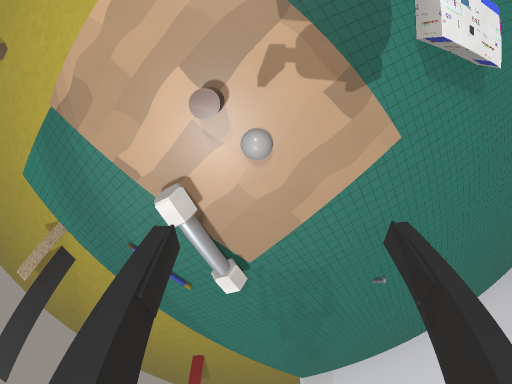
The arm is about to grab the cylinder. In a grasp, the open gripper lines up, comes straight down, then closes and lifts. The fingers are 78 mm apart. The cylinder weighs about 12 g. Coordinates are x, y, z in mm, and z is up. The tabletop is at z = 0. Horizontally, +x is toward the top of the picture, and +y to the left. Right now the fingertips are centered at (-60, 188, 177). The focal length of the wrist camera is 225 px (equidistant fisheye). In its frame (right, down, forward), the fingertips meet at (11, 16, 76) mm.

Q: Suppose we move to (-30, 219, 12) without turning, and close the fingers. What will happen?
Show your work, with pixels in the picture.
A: Open fingertips: (197, 100) and (276, 97)
Their height above the table: 12 mm
Way in: a finger hits the cylinder at (193, 107).
Answer: A finger hits the cylinder on the way in.

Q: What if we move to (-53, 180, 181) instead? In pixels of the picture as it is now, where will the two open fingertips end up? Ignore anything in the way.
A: (193, 227) and (412, 221)

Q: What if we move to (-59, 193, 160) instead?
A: (177, 206) and (360, 204)

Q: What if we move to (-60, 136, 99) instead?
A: (293, 158) and (395, 161)

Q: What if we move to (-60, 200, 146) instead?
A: (174, 192) and (336, 191)

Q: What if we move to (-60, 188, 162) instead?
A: (188, 212) and (371, 210)

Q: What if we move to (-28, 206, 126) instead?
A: (167, 117) and (321, 114)

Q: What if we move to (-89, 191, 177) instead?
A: (185, 284) and (359, 281)
